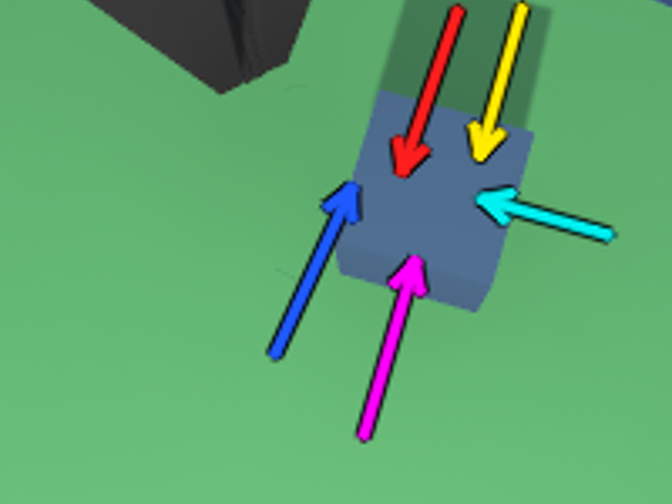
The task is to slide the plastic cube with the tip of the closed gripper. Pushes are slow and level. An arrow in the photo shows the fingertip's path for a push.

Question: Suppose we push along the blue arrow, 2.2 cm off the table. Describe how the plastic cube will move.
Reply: It slides, and turns clockwise by about 40° (seen from above).

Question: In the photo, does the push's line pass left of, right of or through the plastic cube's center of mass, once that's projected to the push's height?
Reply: Left of it

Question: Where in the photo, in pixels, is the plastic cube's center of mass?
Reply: (430, 207)

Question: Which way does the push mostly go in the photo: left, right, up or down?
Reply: up

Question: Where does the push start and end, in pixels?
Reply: From (275, 354) to (351, 188)
